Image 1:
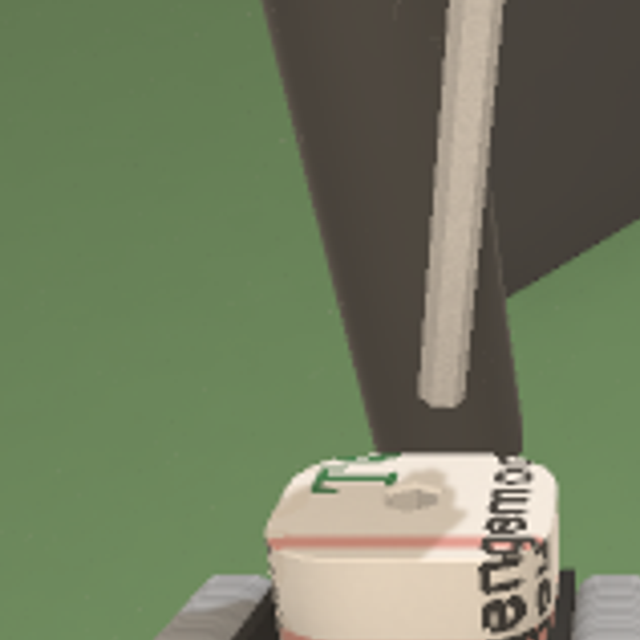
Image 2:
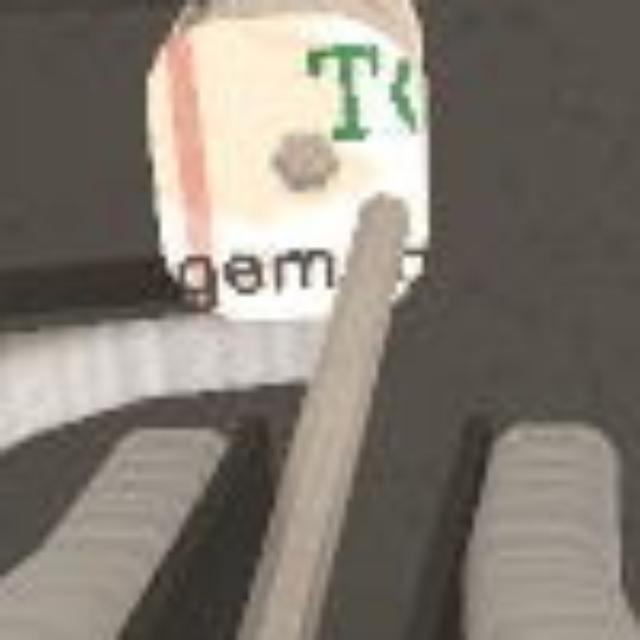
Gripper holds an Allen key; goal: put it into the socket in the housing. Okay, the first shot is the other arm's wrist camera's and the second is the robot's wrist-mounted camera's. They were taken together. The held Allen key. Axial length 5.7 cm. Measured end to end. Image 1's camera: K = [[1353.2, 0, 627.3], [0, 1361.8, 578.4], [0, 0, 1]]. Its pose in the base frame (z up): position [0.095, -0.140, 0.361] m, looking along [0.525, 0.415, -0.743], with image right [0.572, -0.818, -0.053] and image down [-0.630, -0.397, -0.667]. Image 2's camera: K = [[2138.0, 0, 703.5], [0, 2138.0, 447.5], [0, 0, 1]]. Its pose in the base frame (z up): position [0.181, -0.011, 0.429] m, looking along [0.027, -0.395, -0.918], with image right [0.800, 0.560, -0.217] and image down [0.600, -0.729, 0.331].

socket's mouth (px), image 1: [411, 496]
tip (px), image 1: [441, 399]
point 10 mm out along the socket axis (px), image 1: [401, 383]
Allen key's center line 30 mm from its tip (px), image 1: [473, 32]
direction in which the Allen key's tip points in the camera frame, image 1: [-0.16, 0.81, 0.57]
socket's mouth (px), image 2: [305, 164]
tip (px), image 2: [386, 213]
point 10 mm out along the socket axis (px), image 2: [297, 202]
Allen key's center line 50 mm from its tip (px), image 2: [279, 625]
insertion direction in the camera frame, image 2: [-0.11, -0.38, 0.92]
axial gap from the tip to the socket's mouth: 6.3 mm
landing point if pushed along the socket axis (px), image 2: [388, 189]
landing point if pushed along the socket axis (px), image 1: [446, 466]
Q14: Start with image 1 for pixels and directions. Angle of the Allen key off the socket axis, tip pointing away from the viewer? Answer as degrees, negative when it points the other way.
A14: 7
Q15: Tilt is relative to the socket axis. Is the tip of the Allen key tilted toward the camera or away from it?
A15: away
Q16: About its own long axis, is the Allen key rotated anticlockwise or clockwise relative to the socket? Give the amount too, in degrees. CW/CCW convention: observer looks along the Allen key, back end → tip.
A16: Unclear from this view: probably between 26° clockwise and 3° anticlockwise. I'd look again from closer, or from another side.
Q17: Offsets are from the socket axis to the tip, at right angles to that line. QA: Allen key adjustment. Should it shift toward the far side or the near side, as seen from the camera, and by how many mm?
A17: Near side, 5.6 mm
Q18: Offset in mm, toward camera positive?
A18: -5.6 mm
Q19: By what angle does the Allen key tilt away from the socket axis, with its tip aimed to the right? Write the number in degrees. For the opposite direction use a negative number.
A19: -8
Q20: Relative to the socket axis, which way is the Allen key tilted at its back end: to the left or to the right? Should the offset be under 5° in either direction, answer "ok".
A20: right
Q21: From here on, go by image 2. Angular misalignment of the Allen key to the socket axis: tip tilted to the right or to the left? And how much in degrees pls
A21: right, 4°
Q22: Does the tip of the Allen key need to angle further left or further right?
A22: Further left
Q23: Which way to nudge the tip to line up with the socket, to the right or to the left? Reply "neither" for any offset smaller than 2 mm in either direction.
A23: left
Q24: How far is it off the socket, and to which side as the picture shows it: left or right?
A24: 6.3 mm to the right
